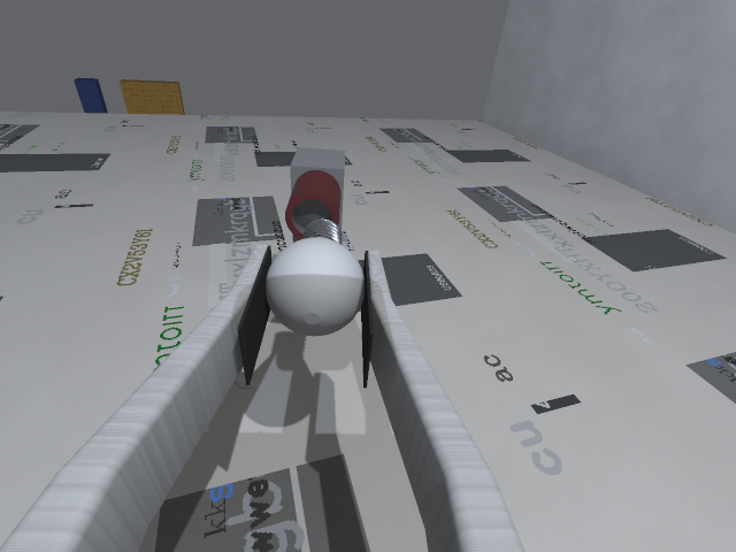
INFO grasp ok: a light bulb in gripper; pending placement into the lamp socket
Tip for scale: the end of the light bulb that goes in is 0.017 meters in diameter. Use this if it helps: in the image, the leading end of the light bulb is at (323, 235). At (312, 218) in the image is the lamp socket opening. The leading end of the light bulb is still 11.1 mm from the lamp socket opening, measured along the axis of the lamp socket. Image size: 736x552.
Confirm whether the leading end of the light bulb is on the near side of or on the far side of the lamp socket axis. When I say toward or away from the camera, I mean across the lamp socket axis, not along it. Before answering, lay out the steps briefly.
Leading end at (323, 235), lamp socket at (312, 218)
Gap along the axis ≈ 11.1 mm
Pushed straight in, it lands at (324, 223)
Its miss has a component of 2.9 px to the far side
Scale that way ≈ 1.97 px/mm
Offset = 2.9 / 1.97 = 1.5 mm
Final answer: far side

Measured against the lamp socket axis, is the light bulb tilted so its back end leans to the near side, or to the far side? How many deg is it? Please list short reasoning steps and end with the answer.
If it were straight, the light bulb would be seen about 29° from end-on
It's seen about 29° from end-on
Its back end leans 29 - 29 = 0°
Final answer: 0°
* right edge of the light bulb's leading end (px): (340, 238)
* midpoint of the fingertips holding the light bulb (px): (318, 273)
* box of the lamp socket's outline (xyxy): [291, 199, 332, 236]
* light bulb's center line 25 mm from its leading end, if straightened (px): (318, 267)
